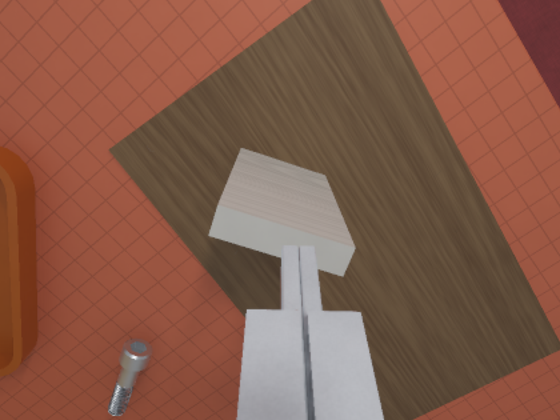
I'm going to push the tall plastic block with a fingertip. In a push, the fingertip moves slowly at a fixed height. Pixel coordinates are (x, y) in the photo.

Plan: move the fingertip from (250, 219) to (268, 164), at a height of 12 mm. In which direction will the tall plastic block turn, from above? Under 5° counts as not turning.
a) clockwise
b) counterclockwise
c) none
a
